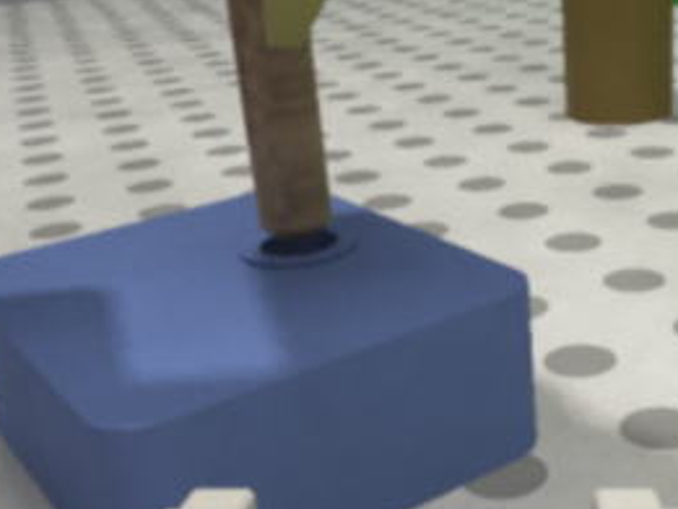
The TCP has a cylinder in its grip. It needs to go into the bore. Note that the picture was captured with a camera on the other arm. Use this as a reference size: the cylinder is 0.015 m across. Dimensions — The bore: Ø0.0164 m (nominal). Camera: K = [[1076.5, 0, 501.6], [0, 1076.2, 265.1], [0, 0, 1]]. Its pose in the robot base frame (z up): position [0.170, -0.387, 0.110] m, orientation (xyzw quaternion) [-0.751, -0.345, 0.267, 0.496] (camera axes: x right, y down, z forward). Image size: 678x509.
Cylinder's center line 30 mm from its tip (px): [278, 84]
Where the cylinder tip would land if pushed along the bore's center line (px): [299, 243]
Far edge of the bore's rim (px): [297, 229]
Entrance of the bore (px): [298, 242]
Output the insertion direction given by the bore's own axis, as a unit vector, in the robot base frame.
[0.00, 0.00, -1.00]
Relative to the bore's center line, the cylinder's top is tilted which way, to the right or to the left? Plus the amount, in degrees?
Right, 0.1°
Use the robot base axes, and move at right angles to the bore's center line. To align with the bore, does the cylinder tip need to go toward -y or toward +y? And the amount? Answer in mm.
+y, 0.4 mm
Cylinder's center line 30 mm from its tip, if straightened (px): [277, 84]
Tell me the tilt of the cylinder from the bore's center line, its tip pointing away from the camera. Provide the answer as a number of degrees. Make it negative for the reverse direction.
0.6
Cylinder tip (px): [297, 229]
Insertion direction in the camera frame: [0.06, 0.93, 0.37]
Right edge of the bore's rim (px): [338, 237]
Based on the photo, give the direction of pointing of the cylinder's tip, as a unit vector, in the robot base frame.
[-0.01, 0.00, -1.00]
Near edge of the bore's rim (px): [300, 255]
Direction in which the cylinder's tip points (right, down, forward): [0.06, 0.93, 0.37]
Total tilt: 0.6°
